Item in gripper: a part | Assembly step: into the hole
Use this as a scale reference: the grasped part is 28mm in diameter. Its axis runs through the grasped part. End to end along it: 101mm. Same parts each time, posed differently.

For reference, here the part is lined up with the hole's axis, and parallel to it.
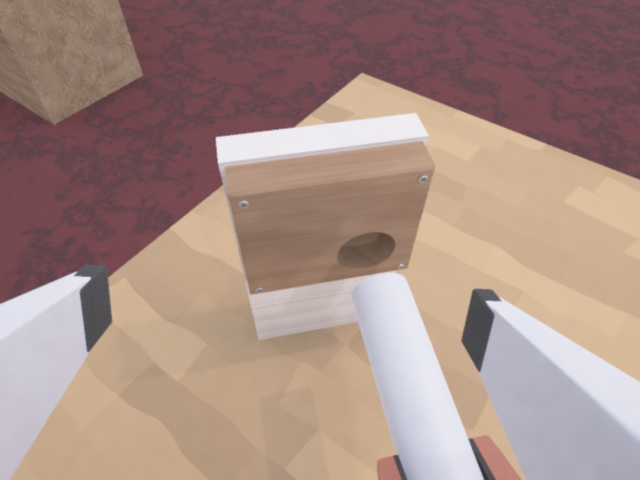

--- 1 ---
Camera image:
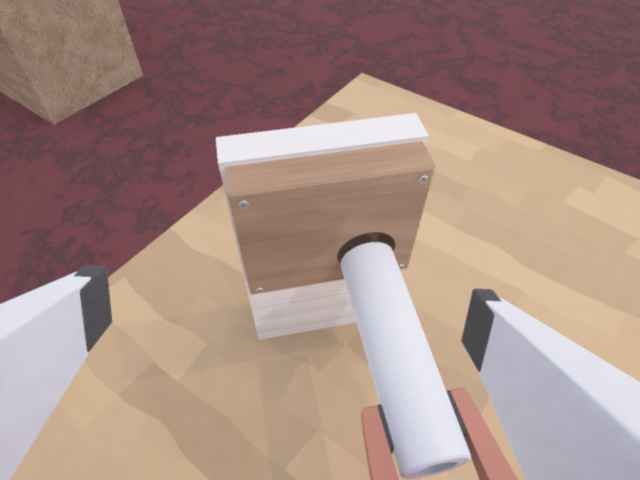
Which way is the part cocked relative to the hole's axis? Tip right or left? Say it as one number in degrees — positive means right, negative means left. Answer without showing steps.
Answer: 0.0
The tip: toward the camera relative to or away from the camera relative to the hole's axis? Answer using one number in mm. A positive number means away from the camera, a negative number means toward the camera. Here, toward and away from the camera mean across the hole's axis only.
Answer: 3.1
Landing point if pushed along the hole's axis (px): (365, 255)
